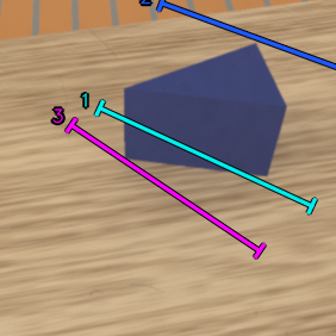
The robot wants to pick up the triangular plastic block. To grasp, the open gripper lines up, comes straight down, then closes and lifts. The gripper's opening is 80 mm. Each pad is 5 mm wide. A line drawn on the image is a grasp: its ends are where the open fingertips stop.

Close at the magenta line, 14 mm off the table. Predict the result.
The fingers miss it, and close on air.
